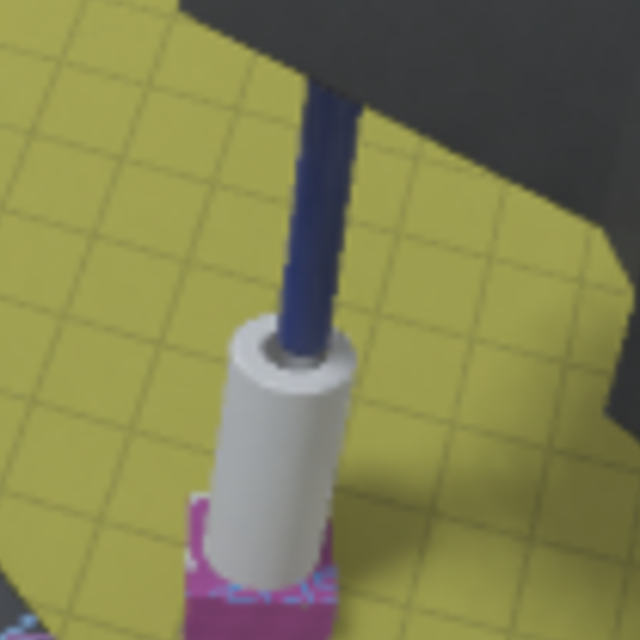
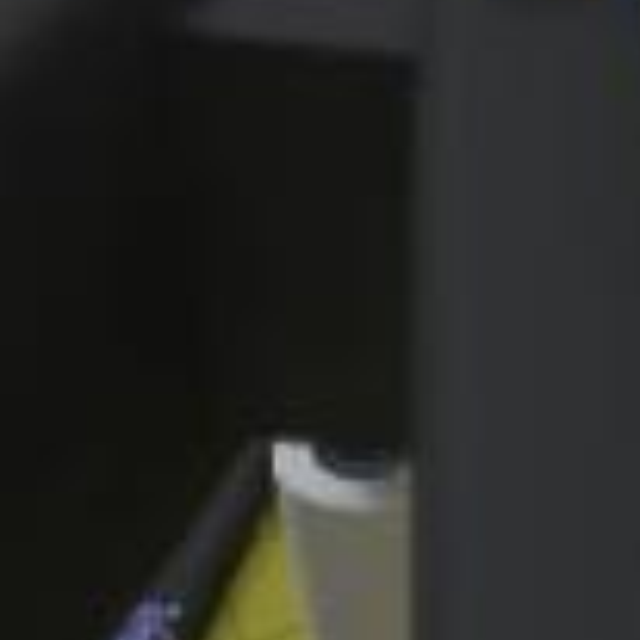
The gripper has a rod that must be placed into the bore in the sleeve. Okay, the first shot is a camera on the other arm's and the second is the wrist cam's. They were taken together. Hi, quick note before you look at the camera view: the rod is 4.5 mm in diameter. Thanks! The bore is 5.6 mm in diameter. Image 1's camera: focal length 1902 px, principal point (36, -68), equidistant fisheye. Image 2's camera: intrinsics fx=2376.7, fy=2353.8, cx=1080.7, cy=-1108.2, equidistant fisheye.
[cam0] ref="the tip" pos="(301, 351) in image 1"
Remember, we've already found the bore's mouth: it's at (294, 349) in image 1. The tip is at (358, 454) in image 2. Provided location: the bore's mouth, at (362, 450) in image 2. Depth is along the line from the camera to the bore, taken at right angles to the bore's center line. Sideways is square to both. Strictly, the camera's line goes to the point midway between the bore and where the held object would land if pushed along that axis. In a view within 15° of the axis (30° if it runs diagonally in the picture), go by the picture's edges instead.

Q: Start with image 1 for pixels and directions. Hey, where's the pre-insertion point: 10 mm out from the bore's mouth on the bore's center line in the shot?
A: (310, 252)
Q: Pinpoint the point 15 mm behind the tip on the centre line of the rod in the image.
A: (320, 207)
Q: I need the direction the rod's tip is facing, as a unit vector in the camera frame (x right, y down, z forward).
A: [-0.02, 0.88, 0.48]
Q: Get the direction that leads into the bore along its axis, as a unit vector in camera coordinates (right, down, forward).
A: [-0.05, 0.89, 0.45]
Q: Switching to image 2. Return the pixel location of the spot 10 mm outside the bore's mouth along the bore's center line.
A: (341, 315)
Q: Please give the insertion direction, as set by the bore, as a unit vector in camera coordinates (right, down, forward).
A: [0.00, 1.00, 0.01]
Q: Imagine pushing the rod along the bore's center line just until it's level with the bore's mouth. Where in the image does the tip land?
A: (359, 456)
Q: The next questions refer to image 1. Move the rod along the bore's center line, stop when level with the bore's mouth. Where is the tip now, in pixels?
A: (301, 352)
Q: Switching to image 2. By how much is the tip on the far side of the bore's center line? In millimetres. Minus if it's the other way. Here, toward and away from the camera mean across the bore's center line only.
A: -1
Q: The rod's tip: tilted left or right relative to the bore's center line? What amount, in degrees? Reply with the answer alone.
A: 2° right
